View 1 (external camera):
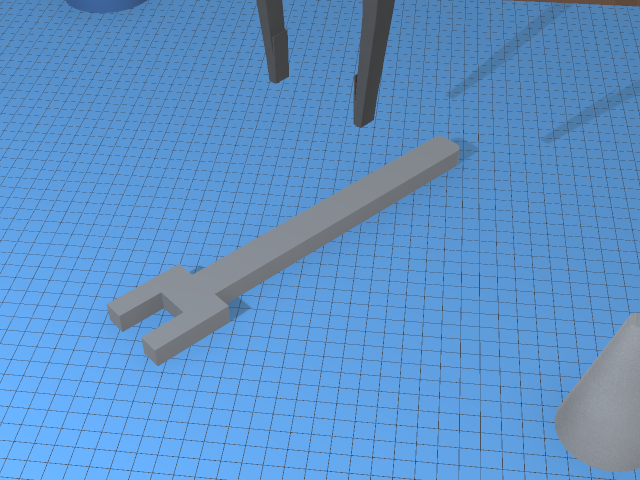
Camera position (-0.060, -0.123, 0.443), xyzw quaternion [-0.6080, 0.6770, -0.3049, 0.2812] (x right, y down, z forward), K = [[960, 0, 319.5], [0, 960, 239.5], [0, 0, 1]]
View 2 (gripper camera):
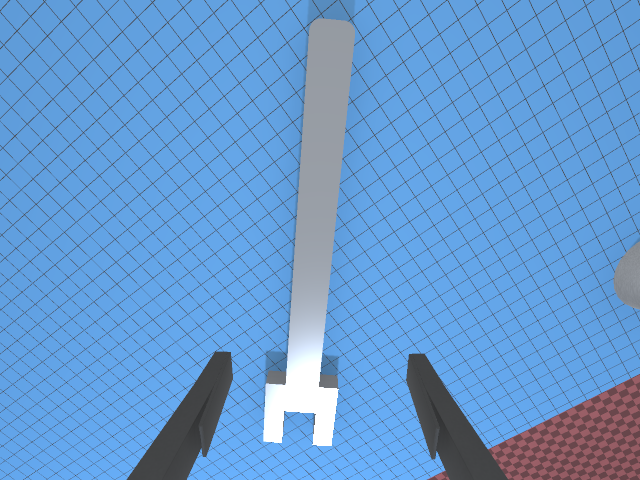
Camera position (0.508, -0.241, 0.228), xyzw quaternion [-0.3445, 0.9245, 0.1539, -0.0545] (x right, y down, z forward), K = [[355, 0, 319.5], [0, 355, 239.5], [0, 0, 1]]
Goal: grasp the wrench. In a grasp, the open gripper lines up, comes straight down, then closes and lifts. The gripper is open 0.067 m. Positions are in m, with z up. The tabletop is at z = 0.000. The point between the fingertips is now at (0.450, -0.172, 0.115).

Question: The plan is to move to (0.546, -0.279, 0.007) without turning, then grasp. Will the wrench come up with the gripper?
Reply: No

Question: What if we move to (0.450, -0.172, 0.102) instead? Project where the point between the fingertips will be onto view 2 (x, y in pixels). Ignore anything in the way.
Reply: (319, 345)

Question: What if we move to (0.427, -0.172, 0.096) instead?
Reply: (358, 367)
